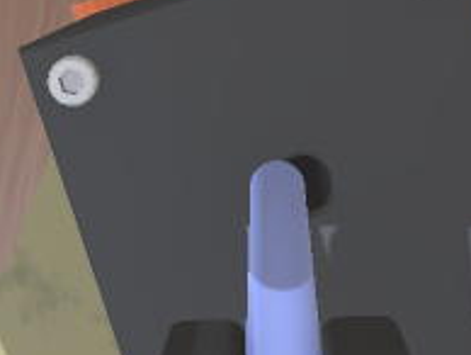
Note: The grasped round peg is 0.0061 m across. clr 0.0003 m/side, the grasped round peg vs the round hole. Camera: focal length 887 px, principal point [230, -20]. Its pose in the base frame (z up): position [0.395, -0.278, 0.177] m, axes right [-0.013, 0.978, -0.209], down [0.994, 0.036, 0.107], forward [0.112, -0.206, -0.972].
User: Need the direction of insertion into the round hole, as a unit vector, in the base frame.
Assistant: [0.06, -0.17, -0.98]

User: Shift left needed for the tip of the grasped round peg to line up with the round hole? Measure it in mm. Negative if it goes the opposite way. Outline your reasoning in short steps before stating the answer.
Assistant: Tip at [277, 185], round hole at [304, 185]
Gap along the axis ≈ 3.1 mm
Pushed straight in, it lands at [277, 178]
Its miss has a component of 26.6 px left
Scale that way ≈ 8.6 px/mm
Offset = 26.6 / 8.6 = 3.1 mm
So: -3.1

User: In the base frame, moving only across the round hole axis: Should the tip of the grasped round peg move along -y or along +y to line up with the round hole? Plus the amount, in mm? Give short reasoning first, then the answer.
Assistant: Move right ≈ 3.1 mm, along [-0.11, 0.98, -0.17]
Move farther from the camera ≈ 1.1 mm, along [0.99, 0.12, 0.04]
y: 3.1 × 0.98 + 1.1 × 0.12 = 3.2 mm
So: +y, 3.2 mm

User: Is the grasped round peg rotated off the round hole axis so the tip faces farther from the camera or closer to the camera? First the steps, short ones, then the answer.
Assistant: Tip at [277, 185]
20 mm back along its center line: [281, 284]
If it were straight, that would be at [279, 248]
The difference has a component of 37.7 px farther from the camera
At about 10.84 px/mm, that's 37.7 / 10.84 = 3.5 mm
Its back end leans asin(3.5 / 20) = 10° that way, so its tip points closer to the camera
So: Closer

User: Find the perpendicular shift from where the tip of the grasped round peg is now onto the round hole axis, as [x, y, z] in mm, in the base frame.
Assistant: [0.8, 3.2, -0.5]

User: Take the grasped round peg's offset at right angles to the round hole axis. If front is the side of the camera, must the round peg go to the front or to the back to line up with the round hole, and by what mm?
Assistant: To the back, 1.1 mm.

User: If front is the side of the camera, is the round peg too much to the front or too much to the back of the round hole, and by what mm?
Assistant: Too much to the front, 1.1 mm.

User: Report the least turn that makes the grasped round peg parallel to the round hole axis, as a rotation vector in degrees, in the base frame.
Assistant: [1, -10, 2]
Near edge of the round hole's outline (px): [301, 157]
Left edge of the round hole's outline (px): [275, 187]
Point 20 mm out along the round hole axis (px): [313, 245]
